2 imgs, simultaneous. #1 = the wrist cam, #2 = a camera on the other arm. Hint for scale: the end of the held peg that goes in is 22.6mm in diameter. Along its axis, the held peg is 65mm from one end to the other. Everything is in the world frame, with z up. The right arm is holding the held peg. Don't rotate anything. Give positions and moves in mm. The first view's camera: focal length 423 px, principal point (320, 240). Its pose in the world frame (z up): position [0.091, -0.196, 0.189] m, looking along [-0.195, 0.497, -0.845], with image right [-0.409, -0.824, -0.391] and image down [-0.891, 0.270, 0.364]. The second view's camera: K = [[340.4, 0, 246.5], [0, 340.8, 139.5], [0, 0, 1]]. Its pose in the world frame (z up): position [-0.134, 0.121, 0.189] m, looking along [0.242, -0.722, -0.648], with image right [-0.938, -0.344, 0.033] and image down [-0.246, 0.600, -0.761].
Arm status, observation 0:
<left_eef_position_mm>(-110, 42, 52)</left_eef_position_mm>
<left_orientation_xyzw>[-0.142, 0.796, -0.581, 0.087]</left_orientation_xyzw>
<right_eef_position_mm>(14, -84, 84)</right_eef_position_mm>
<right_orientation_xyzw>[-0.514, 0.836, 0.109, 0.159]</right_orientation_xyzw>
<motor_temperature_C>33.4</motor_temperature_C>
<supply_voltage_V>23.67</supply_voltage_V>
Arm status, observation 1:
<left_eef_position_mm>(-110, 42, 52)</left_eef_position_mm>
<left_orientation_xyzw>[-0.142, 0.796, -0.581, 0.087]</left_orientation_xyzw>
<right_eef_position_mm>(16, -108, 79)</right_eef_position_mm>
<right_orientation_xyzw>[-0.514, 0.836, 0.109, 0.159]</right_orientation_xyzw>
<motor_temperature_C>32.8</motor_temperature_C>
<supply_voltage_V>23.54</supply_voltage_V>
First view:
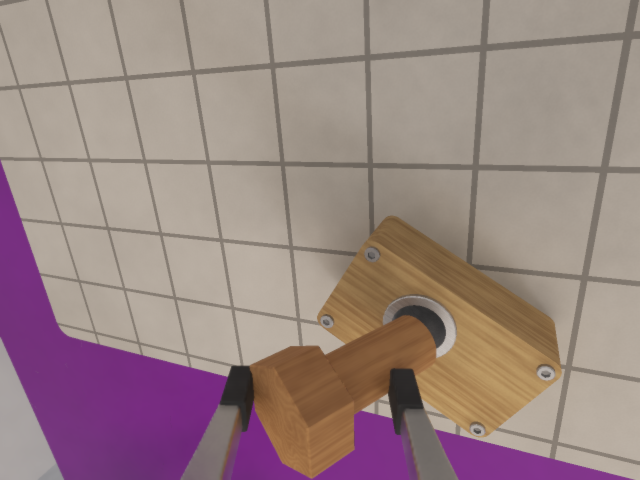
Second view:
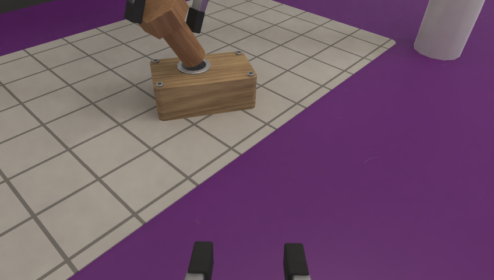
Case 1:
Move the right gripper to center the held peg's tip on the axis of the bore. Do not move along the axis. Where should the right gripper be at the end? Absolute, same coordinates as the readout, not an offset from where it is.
(17, -108, 79)
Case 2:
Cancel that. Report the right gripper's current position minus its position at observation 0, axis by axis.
(2, -24, -5)
